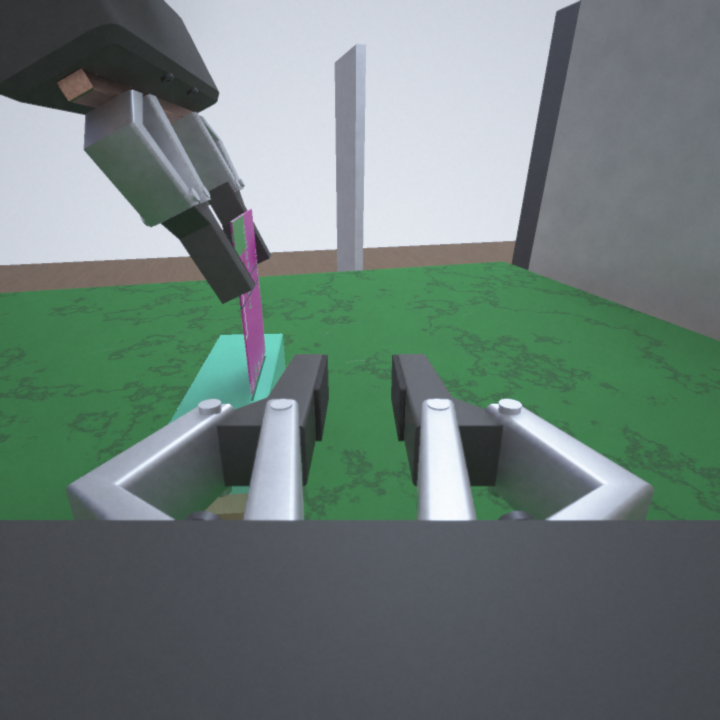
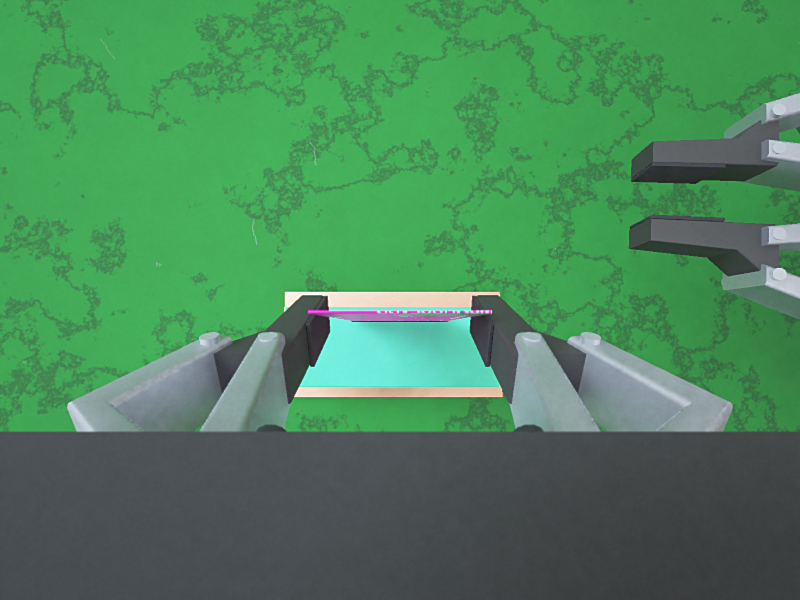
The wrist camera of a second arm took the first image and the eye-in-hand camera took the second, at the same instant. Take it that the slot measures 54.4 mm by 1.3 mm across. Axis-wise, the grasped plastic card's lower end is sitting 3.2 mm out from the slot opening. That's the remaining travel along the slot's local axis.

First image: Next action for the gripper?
It's lined up and straight, so push it straight in.
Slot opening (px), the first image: x=259, y=375
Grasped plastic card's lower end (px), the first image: x=259, y=371
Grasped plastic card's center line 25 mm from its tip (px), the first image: x=254, y=330
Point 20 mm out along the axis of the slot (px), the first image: x=255, y=344
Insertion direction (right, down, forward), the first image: [-0.01, 0.90, 0.44]
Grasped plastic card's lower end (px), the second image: x=399, y=320
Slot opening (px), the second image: x=399, y=320
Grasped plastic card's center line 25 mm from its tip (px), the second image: x=399, y=318
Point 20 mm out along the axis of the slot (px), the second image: x=400, y=319
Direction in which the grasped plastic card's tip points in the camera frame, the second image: [0.00, 0.09, 1.00]
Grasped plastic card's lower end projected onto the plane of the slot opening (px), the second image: x=399, y=320
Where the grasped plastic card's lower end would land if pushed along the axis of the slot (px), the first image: x=259, y=375
